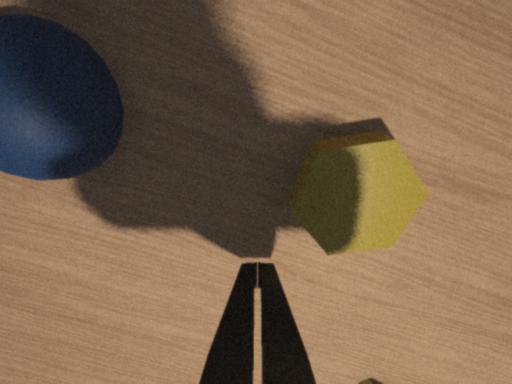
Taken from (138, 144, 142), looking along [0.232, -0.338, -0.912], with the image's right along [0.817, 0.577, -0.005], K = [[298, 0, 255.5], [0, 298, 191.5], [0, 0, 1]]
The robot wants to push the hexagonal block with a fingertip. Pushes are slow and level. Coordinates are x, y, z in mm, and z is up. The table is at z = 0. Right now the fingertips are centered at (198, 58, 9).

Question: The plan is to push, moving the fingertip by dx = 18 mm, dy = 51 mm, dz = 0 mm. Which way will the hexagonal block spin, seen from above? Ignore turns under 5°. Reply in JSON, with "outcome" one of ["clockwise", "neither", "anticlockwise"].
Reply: {"outcome": "anticlockwise"}
